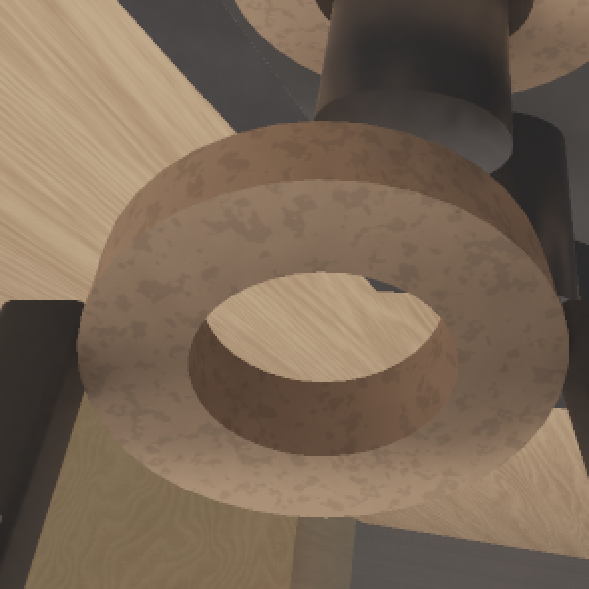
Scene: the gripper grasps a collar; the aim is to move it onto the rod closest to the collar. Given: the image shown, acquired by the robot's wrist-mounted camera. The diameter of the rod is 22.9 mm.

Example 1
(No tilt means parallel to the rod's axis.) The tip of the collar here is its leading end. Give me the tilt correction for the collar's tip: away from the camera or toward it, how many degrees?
Toward the camera, 24°

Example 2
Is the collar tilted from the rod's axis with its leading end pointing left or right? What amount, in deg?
8 degrees left

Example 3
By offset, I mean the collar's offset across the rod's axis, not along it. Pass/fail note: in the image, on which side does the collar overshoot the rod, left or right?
Left

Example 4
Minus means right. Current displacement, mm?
8.4 mm

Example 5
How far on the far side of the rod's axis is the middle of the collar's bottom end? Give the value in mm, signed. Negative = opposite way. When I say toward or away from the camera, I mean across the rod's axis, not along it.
17.4

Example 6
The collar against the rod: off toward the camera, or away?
away

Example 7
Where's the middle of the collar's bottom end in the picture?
(323, 299)

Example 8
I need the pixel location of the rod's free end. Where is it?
(411, 140)

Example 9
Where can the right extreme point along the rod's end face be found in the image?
(511, 153)

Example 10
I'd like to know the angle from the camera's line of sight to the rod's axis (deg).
63

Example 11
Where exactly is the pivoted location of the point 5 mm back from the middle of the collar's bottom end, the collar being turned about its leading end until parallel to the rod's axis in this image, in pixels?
(317, 346)

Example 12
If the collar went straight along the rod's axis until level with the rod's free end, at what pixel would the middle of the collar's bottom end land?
(337, 192)
